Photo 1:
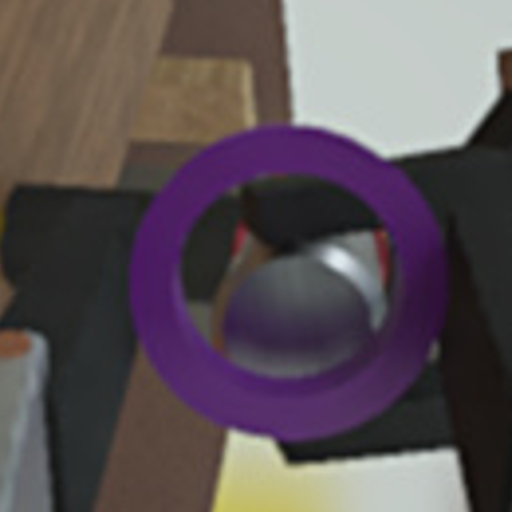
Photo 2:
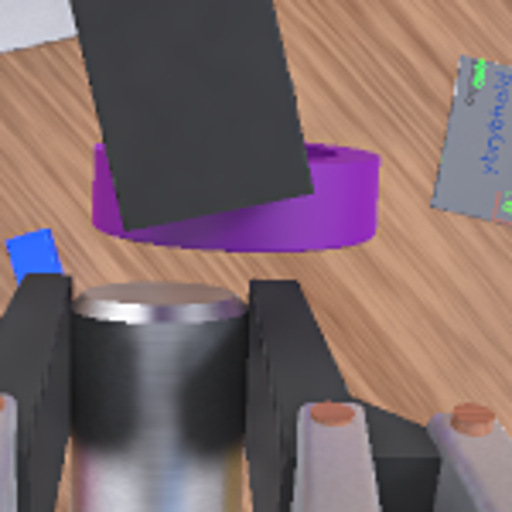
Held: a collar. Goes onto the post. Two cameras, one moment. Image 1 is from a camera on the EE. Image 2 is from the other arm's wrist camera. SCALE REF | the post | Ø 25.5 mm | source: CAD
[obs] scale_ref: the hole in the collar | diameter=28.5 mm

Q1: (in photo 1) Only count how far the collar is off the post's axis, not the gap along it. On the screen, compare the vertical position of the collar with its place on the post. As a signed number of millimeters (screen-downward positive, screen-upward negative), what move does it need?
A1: +10.3 mm
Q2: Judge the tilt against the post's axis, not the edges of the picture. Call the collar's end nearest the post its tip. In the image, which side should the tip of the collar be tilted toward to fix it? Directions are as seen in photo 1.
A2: Right
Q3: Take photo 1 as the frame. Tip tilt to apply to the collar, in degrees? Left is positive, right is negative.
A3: -4.1°
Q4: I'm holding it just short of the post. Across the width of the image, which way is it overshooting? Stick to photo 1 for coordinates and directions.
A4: To the left.
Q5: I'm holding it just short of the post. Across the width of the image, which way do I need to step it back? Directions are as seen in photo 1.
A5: To the right.
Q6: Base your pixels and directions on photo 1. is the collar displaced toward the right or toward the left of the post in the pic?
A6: toward the left
